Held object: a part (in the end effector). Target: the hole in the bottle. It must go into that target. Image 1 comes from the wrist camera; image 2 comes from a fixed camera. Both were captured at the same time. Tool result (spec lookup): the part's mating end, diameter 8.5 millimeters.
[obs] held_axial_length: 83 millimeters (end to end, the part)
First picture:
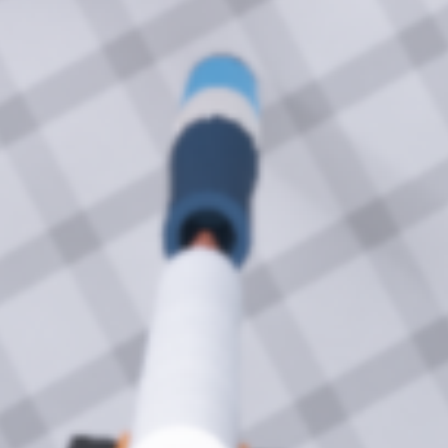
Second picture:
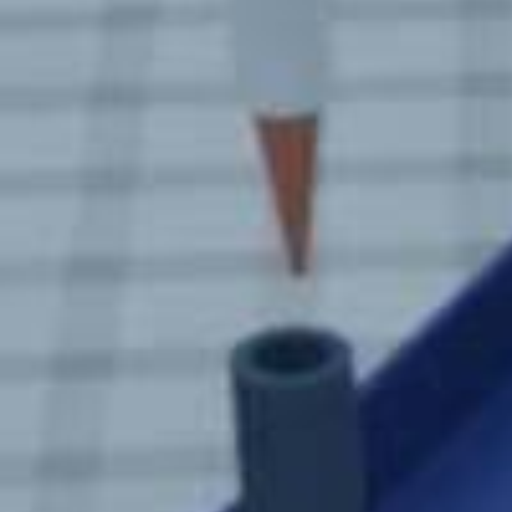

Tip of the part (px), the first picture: (205, 237)
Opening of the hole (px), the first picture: (206, 238)
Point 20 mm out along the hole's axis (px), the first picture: (202, 278)
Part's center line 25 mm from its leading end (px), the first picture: (200, 291)
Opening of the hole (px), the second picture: (291, 355)
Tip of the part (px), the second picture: (299, 275)
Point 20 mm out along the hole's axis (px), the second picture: (279, 210)
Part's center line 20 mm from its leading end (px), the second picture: (287, 128)
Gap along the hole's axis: 10 mm
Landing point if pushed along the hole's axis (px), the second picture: (304, 344)
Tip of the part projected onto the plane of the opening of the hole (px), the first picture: (207, 219)

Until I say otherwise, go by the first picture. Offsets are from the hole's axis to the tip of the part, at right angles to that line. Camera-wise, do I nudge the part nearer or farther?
farther
